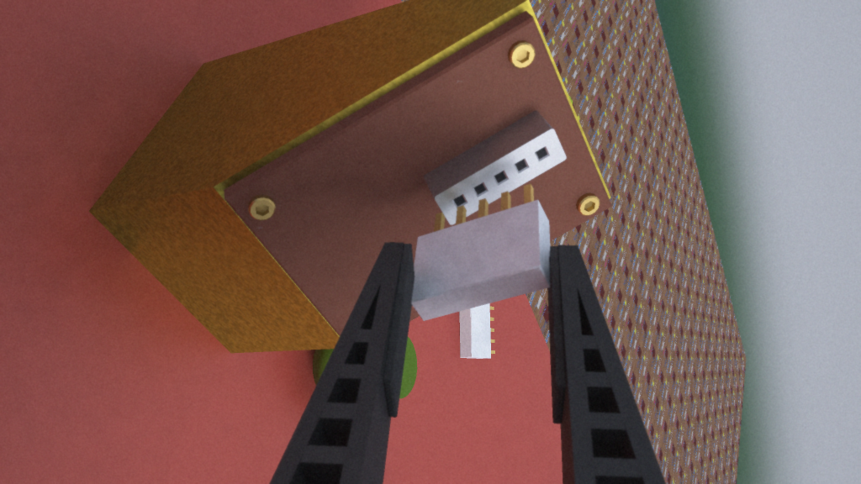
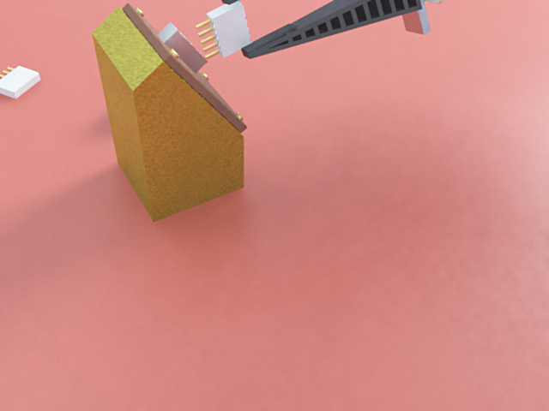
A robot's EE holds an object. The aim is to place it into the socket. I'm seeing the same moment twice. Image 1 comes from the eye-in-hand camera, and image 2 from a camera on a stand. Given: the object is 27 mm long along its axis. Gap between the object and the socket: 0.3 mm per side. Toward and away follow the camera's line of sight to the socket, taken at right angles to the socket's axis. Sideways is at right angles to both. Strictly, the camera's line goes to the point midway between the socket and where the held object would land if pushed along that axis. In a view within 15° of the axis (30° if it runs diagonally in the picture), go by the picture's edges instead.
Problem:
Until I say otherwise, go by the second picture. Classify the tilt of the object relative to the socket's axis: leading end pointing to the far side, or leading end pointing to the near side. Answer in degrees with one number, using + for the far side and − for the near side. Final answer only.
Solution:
-13
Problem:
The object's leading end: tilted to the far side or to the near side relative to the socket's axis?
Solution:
Near side
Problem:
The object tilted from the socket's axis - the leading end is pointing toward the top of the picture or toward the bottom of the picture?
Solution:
Up
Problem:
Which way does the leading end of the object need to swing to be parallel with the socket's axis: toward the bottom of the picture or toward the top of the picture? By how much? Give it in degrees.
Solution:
17 degrees down
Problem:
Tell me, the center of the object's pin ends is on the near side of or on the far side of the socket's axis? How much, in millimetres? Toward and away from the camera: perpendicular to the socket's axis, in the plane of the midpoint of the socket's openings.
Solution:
3.8 mm to the far side
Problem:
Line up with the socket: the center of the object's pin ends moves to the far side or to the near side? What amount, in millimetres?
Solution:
3.8 mm to the near side
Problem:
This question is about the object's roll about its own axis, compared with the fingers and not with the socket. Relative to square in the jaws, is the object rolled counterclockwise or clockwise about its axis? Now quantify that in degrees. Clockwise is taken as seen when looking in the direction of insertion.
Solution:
23 degrees counterclockwise
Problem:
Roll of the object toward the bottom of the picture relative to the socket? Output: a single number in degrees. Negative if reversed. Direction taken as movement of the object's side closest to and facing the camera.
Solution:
0
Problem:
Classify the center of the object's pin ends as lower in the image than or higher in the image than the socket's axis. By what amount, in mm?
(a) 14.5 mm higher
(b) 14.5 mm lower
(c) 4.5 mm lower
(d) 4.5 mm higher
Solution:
c
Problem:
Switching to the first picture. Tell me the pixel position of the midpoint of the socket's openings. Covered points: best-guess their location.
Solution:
(501, 177)
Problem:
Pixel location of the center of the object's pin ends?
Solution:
(483, 201)
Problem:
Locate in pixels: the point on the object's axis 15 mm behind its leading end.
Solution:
(481, 250)
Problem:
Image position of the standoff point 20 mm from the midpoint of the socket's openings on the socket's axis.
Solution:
(534, 227)
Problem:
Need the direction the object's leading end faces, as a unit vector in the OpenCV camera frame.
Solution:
[0.08, -0.68, 0.73]
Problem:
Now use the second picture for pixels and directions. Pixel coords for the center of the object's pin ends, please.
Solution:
(201, 43)
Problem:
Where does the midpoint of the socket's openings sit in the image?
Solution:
(189, 42)
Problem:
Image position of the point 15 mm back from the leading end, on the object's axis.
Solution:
(225, 31)
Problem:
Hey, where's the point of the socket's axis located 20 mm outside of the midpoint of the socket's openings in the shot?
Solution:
(216, 15)
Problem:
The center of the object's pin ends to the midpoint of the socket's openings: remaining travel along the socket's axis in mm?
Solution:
4.1 mm
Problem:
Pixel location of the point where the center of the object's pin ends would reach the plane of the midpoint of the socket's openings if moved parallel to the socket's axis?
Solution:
(195, 48)
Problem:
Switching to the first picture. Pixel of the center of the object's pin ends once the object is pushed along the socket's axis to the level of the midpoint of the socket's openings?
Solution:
(477, 192)
